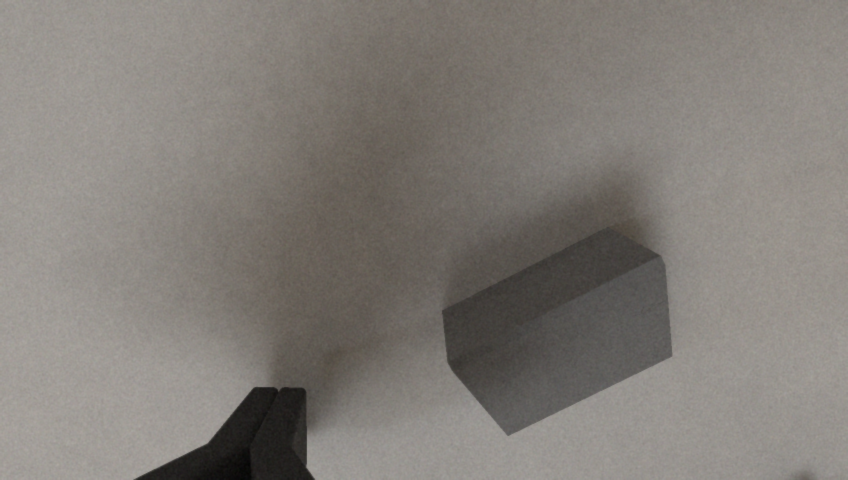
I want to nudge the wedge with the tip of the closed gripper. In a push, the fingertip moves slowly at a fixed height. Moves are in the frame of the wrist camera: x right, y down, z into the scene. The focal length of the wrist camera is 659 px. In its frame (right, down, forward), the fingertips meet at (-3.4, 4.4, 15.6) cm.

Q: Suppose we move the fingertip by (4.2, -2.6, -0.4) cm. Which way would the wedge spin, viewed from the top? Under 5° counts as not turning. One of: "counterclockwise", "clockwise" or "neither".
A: clockwise
